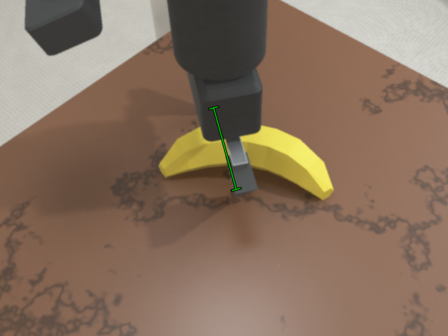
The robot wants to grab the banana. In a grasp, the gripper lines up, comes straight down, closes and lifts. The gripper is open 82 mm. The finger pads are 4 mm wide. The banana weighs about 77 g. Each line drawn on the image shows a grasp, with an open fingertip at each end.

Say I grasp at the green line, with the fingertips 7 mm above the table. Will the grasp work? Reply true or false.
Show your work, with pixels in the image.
Open fingertips: (213, 107) and (236, 189)
Way in: clear.
The fingers overlap it by 23 mm from their tips.
Width at the pads: 36 mm
Once gripped, the pads press on it about 15° from head-on.
Weight: about 77 g
Center of mass: (248, 152), 17 mm horizontally from the middle of where it's gripped
The pads can hold that.
Answer: true
